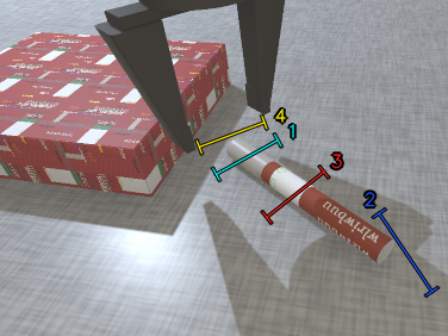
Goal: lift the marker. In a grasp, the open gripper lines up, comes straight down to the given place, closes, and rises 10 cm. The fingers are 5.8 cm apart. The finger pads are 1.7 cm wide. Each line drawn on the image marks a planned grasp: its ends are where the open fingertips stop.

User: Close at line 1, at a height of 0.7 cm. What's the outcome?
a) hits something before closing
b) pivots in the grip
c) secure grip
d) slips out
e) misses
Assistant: c
